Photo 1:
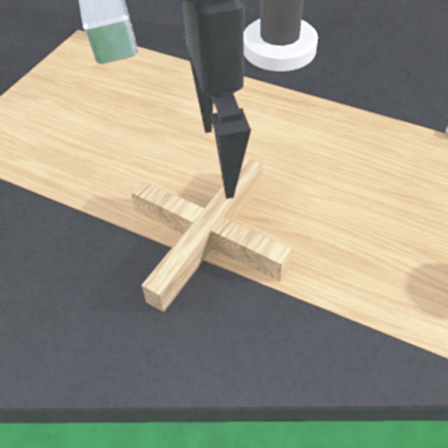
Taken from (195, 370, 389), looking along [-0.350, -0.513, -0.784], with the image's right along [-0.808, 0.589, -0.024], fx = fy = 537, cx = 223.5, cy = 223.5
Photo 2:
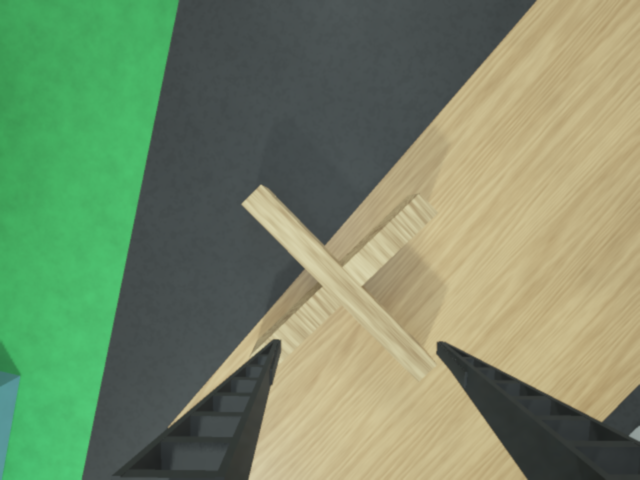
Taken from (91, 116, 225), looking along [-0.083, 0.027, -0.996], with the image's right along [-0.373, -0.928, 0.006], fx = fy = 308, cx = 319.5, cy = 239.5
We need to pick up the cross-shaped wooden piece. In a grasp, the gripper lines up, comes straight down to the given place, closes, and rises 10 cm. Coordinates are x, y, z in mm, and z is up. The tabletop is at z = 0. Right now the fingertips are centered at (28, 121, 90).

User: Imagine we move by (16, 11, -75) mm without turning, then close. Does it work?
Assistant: Yes
